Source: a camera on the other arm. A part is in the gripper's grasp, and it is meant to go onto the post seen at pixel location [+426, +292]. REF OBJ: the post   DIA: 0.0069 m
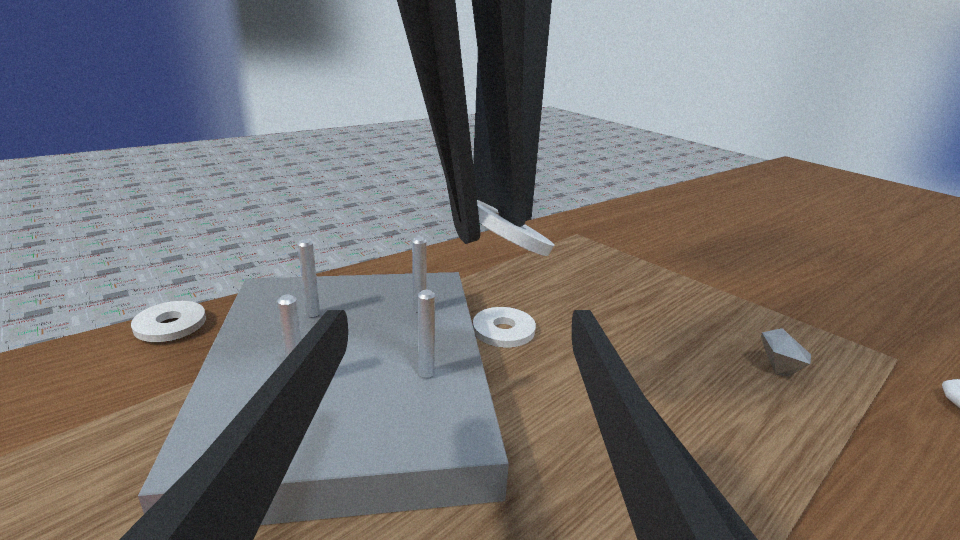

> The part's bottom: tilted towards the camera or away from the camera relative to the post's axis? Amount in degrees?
Towards, 14°

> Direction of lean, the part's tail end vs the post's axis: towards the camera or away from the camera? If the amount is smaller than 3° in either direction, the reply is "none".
Away

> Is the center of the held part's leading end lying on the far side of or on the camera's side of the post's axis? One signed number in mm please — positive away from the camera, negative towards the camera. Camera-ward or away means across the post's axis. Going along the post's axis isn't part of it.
-10

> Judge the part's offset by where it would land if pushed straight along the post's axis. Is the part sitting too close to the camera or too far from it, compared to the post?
Too close

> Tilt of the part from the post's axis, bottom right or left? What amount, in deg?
Left, 26°

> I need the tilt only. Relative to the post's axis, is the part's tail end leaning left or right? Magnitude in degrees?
Right, 26°

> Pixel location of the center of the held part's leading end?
(504, 232)

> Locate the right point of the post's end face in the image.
(432, 292)

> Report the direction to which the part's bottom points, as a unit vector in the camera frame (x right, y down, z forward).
[-0.47, 0.86, 0.19]

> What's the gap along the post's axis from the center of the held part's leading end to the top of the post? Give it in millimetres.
31 mm

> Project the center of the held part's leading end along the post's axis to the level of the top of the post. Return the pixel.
(499, 307)
